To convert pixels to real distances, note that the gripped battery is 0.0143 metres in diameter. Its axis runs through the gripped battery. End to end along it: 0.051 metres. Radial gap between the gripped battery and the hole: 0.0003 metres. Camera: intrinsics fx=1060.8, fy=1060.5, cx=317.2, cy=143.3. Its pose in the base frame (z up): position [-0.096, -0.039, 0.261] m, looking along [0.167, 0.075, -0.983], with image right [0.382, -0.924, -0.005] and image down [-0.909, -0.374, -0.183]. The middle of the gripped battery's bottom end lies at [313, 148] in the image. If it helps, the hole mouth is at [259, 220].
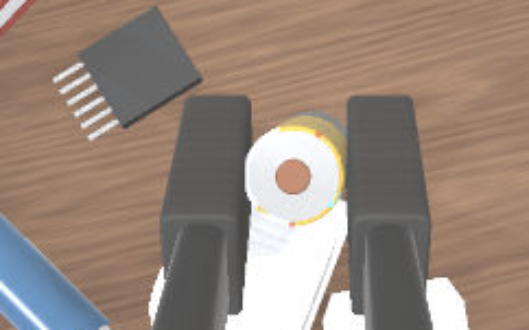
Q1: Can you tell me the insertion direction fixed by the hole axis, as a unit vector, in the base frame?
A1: [0.00, 0.00, -1.00]
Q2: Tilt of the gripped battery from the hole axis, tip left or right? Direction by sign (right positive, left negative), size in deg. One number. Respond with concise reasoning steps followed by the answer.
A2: Tip at [313, 148]
50 mm back along its center line: [293, 176]
If it were straight, that would be at [310, 85]
The difference has a component of 16.7 px left
At about 7.09 px/mm, that's 16.7 / 7.09 = 2.4 mm
Its back end leans asin(2.4 / 50) = 3° that way, so its tip points right
Final answer: 3
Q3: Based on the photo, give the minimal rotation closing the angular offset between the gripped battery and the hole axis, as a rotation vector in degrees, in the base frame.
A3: [-3, 15, 0]
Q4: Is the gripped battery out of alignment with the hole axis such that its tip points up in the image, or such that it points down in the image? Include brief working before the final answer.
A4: Tip at [313, 148]
50 mm back along its center line: [293, 176]
If it were straight, that would be at [310, 85]
The difference has a component of 88.0 px down in the image
At about 6.96 px/mm, that's 88.0 / 6.96 = 12.6 mm
Its back end leans asin(12.6 / 50) = 15° that way, so its tip points up in the image
Final answer: up
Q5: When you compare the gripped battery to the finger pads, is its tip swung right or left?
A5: right
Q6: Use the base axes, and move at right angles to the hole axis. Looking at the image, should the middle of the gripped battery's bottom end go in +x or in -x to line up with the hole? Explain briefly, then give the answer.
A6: Move right ≈ -11.4 mm, along [0.38, -0.92, 0.00]
Move down in the image ≈ 10.9 mm, along [-0.92, -0.38, 0.00]
x: -11.4 × 0.38 + 10.9 × -0.92 = -14.4 mm
Final answer: -x
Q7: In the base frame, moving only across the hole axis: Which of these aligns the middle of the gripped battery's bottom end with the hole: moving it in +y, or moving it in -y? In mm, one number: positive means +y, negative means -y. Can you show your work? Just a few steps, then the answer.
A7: Move right ≈ -11.4 mm, along [0.38, -0.92, 0.00]
Move down in the image ≈ 10.9 mm, along [-0.92, -0.38, 0.00]
y: -11.4 × -0.92 + 10.9 × -0.38 = 6.3 mm
Final answer: 6.3
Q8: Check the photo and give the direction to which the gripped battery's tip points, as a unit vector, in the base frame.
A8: [0.25, 0.05, -0.97]
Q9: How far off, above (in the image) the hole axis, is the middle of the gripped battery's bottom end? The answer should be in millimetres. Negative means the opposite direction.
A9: 10.9
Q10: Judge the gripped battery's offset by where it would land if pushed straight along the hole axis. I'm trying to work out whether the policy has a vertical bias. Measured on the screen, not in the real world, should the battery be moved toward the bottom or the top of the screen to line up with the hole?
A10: Bottom
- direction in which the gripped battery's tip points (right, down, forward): [0.05, -0.07, 1.00]
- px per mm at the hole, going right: 4.8
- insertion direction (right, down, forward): [0.01, 0.18, 0.98]
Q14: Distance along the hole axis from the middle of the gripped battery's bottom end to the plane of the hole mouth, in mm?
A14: Hard to tell when looking along the axis: probably 19 to 42 mm. A look from the side would settle it.
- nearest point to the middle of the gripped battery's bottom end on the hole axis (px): [252, 206]
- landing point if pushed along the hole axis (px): [314, 168]
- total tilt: 15°
